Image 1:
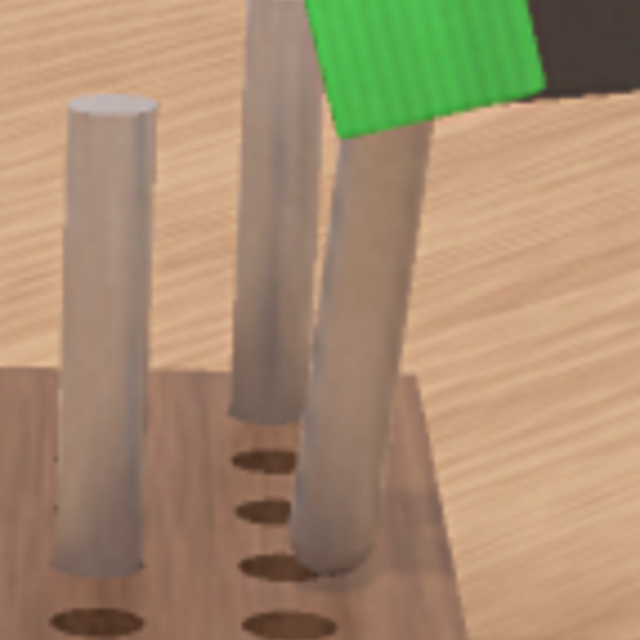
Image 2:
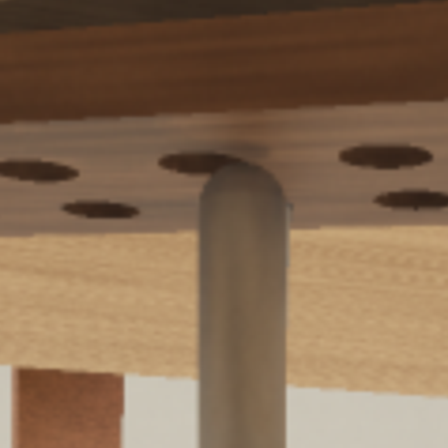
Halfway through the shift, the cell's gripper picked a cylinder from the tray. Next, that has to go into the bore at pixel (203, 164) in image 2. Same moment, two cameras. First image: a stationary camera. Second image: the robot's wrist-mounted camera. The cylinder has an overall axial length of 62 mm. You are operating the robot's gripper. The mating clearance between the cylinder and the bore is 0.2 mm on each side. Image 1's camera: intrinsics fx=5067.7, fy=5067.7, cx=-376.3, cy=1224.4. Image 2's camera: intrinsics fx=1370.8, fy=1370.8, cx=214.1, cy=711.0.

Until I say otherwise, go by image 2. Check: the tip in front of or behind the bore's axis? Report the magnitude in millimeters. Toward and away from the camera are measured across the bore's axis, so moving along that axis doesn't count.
5.2 mm in front

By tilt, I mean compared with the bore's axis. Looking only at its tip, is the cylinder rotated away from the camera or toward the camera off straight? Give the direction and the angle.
Away from the camera, 5°

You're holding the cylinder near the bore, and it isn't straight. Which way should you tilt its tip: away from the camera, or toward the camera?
toward

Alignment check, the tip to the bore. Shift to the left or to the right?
left
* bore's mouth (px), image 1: (284, 567)
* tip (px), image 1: (327, 572)
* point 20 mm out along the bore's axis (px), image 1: (293, 362)
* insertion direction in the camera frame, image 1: [0.01, 0.91, 0.42]
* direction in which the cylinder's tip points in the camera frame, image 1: [-0.06, 0.87, 0.48]
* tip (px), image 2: (242, 165)
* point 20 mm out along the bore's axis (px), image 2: (196, 378)
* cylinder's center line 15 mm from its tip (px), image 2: (242, 330)
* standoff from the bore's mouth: 1.2 mm
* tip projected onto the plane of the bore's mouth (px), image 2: (242, 151)
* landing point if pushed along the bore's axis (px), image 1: (326, 584)

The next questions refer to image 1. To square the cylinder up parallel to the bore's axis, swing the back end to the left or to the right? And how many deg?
4 degrees left

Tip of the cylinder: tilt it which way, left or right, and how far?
4° to the right
